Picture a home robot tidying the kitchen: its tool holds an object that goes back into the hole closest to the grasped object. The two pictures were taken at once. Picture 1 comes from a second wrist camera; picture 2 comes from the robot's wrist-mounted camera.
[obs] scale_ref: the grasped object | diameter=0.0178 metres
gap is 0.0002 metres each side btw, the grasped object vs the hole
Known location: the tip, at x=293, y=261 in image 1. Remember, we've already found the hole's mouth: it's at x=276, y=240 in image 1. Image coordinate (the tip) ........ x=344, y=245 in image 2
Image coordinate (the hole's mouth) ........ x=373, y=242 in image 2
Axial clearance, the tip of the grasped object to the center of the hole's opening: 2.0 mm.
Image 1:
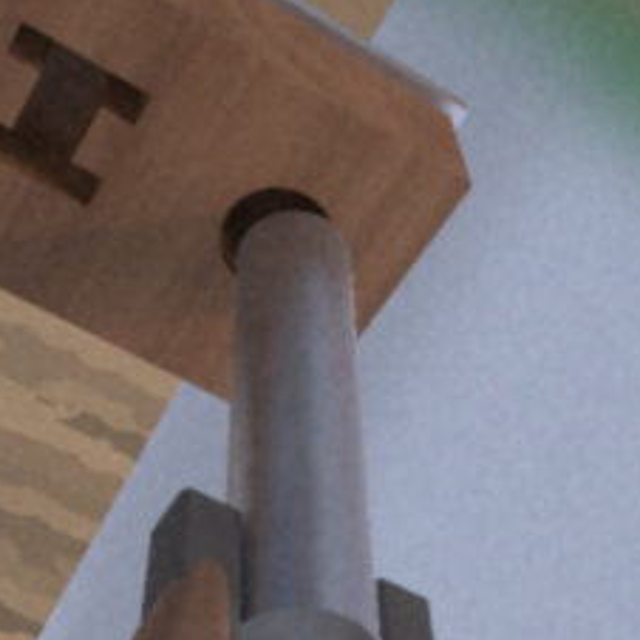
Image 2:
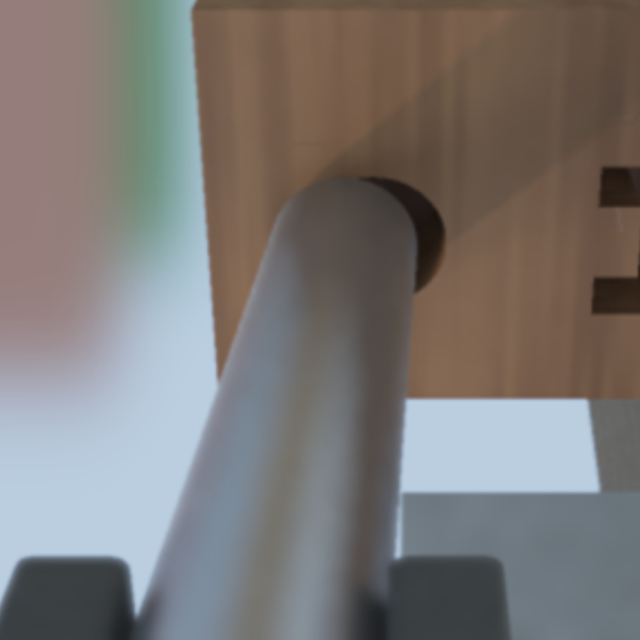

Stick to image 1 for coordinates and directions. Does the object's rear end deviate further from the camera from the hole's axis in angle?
Yes
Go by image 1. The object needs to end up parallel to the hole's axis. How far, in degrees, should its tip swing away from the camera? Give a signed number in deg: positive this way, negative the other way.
5
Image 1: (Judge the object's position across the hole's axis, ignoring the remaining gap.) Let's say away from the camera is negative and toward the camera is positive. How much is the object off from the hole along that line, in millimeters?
-2.5 mm
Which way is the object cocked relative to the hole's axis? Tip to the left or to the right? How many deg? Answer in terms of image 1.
0 deg
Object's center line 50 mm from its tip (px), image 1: x=297, y=473
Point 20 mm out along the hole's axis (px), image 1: x=277, y=303
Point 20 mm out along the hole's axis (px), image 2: x=370, y=331
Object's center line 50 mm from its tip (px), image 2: x=293, y=493
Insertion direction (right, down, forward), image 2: [0.00, -0.39, 0.92]
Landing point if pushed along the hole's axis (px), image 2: x=345, y=237
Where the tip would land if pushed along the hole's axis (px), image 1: x=293, y=255
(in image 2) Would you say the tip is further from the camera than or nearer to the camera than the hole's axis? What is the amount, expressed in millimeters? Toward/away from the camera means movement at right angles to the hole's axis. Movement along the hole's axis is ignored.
Nearer, 0.5 mm
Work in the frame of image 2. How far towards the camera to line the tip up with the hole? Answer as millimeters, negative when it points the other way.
-0.5
